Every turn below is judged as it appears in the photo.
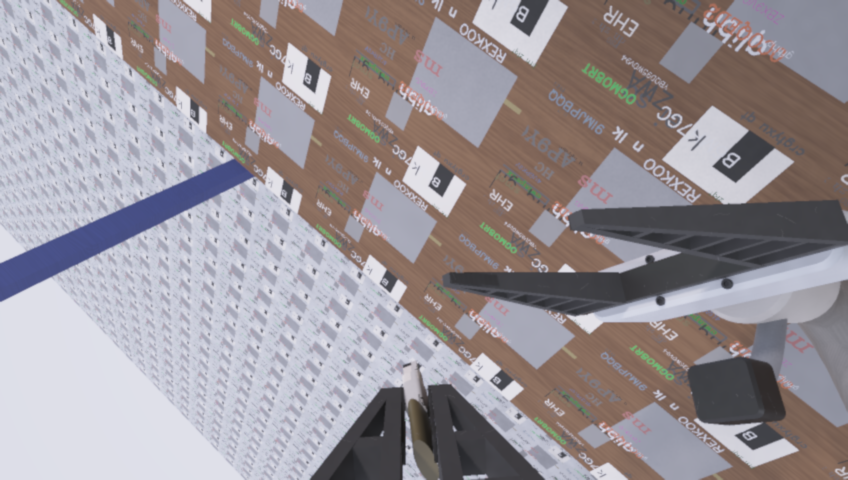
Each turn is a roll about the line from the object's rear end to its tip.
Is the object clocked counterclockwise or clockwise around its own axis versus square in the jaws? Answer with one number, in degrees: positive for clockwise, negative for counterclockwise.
-17.4
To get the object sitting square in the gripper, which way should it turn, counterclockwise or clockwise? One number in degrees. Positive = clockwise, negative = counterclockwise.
+17.4
